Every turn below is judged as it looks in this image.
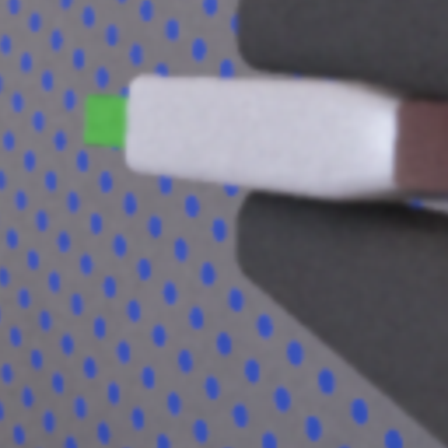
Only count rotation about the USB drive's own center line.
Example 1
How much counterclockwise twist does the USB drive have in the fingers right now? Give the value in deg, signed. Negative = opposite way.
-4
